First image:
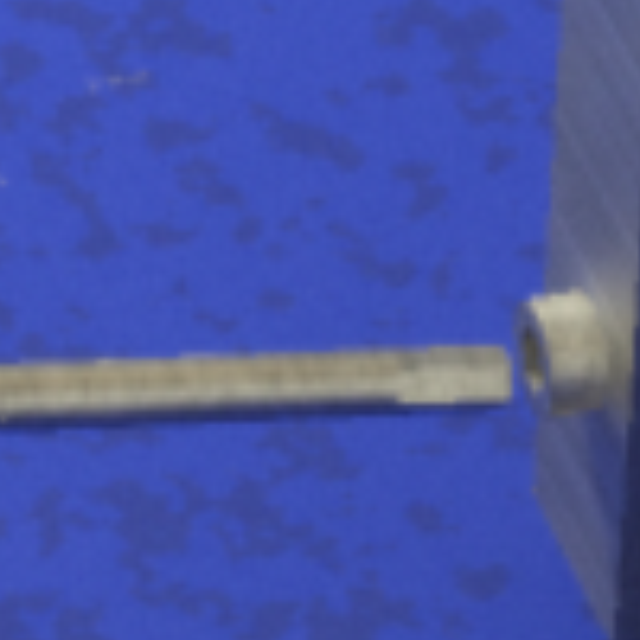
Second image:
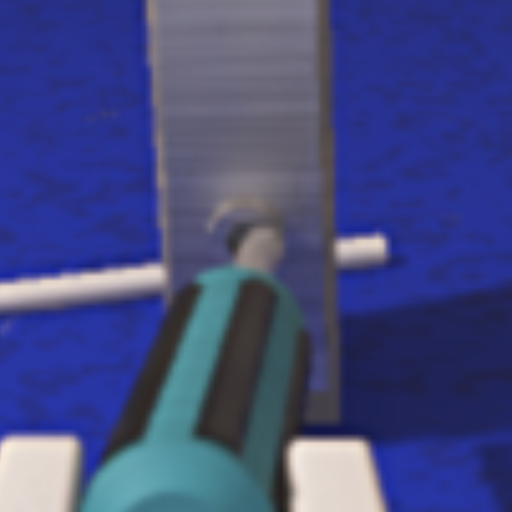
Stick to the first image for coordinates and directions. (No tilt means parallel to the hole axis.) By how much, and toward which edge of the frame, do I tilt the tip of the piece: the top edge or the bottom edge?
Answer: 7° toward the top edge
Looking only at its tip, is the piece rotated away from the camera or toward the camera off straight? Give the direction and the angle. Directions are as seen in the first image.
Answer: Away from the camera, 4°
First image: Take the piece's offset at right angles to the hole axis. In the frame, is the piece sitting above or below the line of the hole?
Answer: Below
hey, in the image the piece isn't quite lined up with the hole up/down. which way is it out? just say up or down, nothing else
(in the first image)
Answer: down
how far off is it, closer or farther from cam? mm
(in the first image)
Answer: closer, 2.3 mm
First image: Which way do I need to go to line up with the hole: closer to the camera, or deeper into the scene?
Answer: Deeper into the scene.
